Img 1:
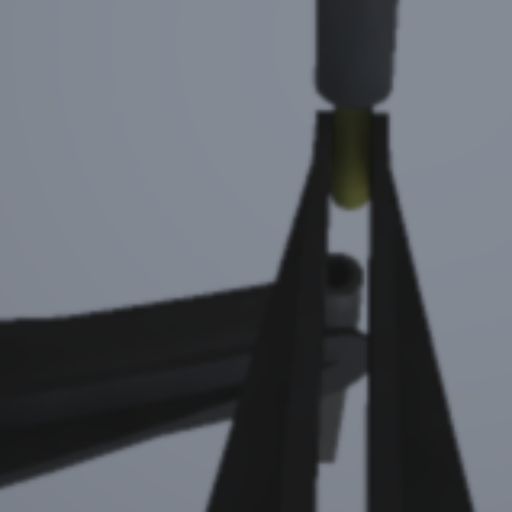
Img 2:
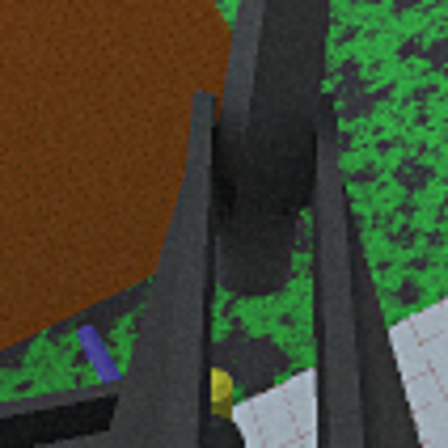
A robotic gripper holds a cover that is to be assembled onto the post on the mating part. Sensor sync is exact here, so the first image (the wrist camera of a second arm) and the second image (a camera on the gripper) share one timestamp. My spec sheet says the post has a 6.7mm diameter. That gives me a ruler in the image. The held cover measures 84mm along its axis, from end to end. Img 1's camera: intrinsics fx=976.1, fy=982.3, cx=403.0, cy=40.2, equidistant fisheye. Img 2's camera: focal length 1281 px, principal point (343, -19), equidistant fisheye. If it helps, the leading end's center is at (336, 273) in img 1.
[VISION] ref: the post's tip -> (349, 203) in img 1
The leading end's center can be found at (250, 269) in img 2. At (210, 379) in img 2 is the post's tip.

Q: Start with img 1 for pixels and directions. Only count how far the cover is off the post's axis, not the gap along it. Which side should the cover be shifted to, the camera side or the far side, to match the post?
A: The camera side, 6.0 mm.
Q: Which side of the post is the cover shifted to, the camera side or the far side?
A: The far side, 6.0 mm.
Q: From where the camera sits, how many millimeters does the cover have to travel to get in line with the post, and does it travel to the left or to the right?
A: 2.2 mm, to the right
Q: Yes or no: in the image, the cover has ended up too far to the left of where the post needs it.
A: Yes
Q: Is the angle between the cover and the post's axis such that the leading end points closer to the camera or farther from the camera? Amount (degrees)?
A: closer, 4.9 deg
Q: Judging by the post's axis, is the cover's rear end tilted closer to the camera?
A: no
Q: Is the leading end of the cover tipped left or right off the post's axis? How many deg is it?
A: right, 1.4 deg
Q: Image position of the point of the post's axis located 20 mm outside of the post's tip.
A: (347, 276)
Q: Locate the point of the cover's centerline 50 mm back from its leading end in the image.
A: (329, 394)
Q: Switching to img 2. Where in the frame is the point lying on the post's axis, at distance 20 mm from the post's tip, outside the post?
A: (206, 295)
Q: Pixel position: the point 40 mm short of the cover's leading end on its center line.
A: (279, 44)
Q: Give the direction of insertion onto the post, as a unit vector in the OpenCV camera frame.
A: [-0.04, 0.82, 0.57]
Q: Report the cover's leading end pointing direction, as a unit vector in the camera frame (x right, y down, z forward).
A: [-0.13, 0.82, 0.56]
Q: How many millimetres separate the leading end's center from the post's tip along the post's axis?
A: 25.9 mm
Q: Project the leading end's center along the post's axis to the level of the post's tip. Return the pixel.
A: (251, 380)
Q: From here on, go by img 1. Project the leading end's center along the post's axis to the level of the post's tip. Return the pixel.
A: (338, 180)
